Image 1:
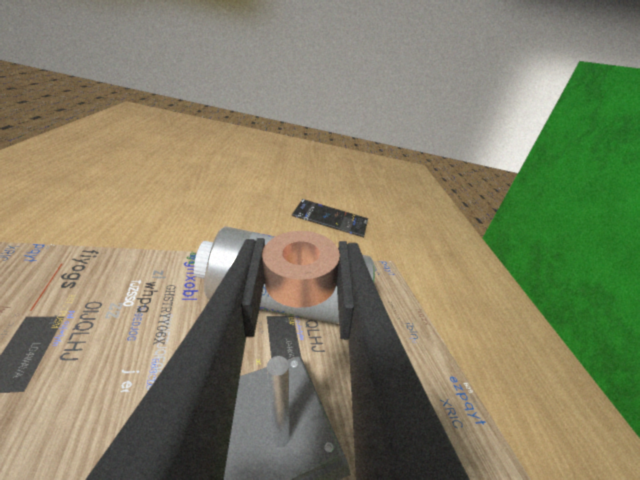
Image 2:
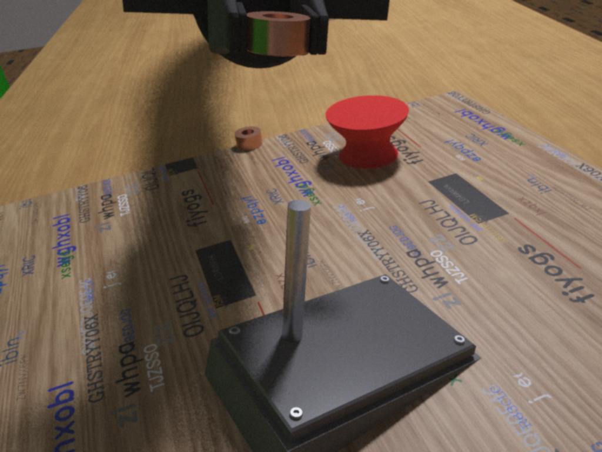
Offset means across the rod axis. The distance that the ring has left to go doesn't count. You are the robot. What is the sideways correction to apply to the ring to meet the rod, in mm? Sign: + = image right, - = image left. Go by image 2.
+10.4 mm
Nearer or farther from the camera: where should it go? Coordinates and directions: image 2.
nearer
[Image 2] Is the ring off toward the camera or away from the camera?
away from the camera
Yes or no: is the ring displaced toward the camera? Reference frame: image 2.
No
